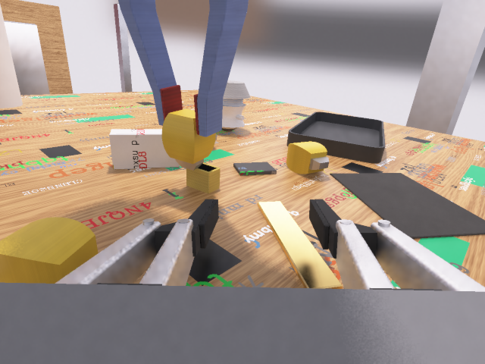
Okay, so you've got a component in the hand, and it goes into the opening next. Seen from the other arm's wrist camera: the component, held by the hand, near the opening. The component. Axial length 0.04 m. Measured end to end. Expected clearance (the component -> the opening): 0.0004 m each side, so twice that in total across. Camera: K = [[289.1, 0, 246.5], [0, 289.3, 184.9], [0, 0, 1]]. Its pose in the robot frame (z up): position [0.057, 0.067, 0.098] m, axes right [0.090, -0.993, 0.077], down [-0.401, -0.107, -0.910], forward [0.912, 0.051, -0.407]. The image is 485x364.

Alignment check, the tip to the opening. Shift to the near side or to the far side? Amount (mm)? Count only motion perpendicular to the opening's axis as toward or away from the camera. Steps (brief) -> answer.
Tip at [189, 167], opening at [203, 166]
Gap along the axis ≈ 1.5 mm
Pushed straight in, it lands at [189, 169]
Its miss has a component of 2.7 px to the near side
Scale that way ≈ 0.47 px/mm
Offset = 2.7 / 0.47 = 5.7 mm
Answer: Far side, 5.7 mm
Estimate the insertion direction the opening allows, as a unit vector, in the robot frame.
[0.00, 0.00, -1.00]
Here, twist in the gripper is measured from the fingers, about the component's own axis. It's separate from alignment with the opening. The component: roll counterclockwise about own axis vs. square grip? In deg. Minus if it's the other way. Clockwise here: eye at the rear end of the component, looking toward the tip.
6
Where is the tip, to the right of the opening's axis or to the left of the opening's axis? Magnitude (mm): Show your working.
Tip at [189, 167], opening at [203, 166]
Gap along the axis ≈ 1.5 mm
Pushed straight in, it lands at [189, 169]
Its miss has a component of 13.7 px left
Scale that way ≈ 1.33 px/mm
Offset = 13.7 / 1.33 = 10.3 mm
Answer: Left, 10.3 mm
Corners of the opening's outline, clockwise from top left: [189, 165], [198, 162], [217, 168], [208, 171]
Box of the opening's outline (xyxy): [189, 162, 217, 171]
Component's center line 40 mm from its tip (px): [189, 113]
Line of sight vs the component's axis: 67 degrees
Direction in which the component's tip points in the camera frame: [-0.09, 0.89, 0.44]
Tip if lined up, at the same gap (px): [203, 164]
